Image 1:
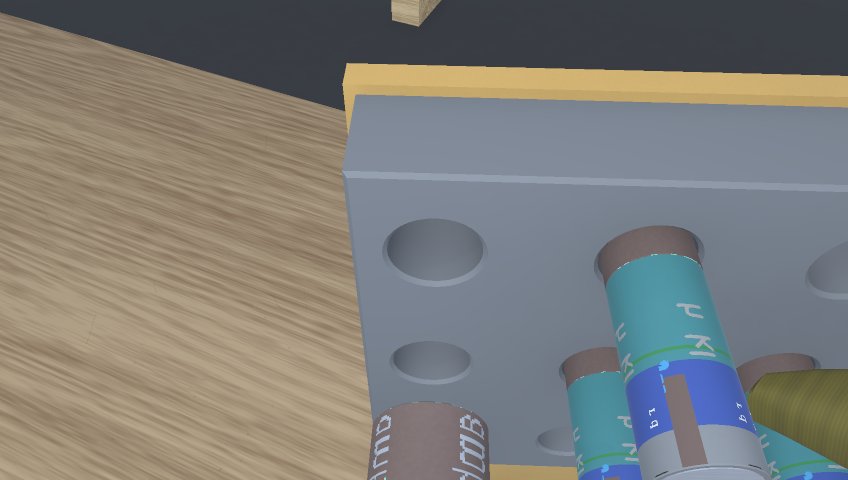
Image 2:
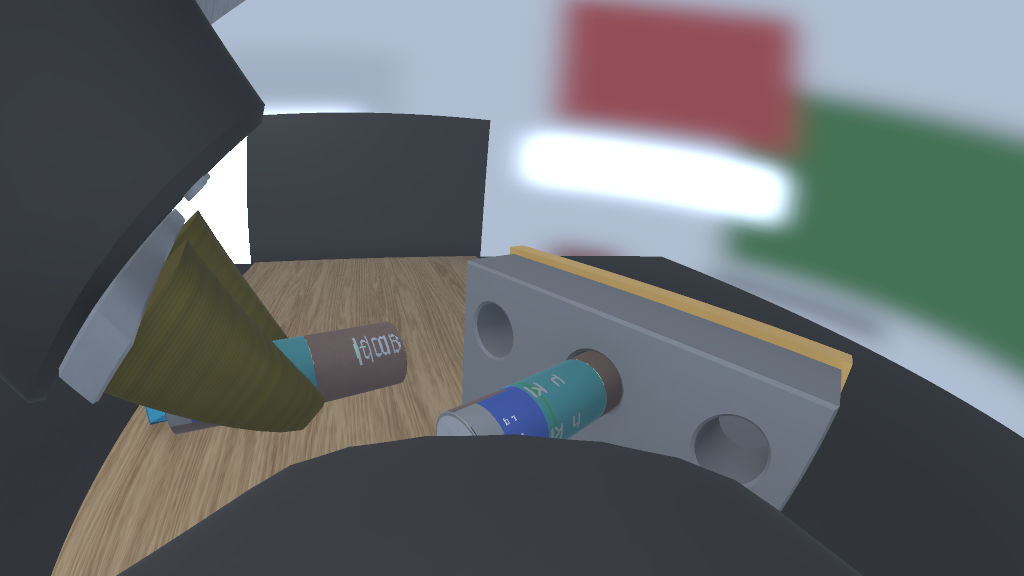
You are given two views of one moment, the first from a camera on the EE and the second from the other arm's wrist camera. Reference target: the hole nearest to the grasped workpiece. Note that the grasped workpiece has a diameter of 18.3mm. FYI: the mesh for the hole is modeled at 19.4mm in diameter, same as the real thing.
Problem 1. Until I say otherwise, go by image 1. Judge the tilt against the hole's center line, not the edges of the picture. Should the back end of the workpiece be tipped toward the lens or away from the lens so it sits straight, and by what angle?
Away from the lens, 2°

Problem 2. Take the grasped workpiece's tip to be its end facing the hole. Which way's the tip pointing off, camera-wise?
Away from the camera.

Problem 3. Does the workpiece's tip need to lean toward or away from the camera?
It needs to lean toward the camera.

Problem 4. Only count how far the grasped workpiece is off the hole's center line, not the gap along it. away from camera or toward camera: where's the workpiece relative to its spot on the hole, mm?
toward camera, 2 mm

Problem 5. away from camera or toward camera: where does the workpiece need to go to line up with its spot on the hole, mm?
away from camera, 2 mm

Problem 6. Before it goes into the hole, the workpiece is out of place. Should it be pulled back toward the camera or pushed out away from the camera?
Pushed out
